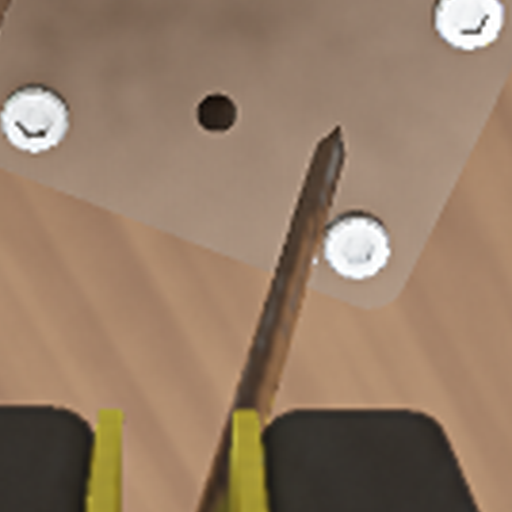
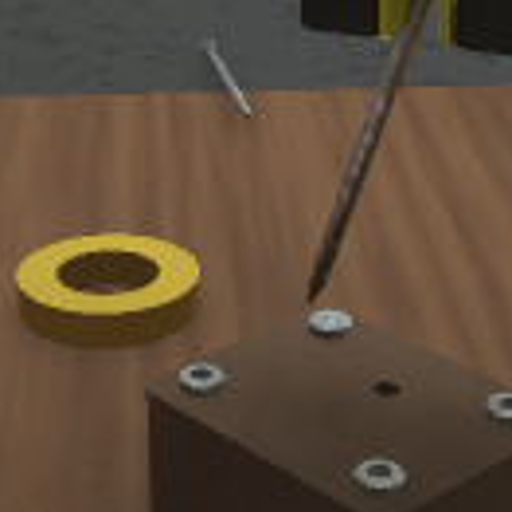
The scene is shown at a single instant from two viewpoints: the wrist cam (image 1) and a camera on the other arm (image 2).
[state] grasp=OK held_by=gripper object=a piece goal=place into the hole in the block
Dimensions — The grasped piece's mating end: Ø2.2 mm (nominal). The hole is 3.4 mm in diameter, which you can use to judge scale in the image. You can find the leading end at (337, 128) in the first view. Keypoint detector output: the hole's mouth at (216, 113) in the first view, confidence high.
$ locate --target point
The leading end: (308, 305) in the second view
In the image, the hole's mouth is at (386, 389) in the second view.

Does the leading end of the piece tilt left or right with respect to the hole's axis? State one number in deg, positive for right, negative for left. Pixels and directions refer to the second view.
-18.3

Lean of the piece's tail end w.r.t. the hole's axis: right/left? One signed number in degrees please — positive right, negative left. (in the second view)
18.3

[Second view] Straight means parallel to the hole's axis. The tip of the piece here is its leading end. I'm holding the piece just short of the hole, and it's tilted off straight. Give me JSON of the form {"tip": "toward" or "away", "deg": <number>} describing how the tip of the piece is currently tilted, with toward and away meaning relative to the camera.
{"tip": "toward", "deg": 4.2}

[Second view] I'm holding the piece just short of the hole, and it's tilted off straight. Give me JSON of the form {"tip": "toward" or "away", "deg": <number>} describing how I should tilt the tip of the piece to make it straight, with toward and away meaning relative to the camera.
{"tip": "away", "deg": 4.2}

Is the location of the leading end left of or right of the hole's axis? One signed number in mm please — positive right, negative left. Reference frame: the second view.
-9.3

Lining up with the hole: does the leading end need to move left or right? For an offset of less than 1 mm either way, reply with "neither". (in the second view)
Right

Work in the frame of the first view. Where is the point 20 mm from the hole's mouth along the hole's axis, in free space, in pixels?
(223, 230)

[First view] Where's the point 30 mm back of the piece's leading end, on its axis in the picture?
(243, 431)

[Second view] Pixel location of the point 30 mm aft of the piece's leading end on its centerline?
(395, 69)

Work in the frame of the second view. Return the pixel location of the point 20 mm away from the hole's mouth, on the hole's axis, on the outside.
(390, 233)

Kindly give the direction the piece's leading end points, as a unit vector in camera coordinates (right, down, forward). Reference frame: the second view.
[-0.30, 0.91, 0.28]

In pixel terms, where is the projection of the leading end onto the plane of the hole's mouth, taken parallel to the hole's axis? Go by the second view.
(307, 386)

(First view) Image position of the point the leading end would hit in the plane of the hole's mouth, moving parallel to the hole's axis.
(323, 75)

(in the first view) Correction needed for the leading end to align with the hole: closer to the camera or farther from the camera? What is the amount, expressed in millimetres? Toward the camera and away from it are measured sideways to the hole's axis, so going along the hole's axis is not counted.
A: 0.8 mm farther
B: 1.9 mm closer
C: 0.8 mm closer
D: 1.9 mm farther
D

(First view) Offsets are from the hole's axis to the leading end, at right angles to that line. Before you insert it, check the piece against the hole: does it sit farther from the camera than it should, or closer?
Closer
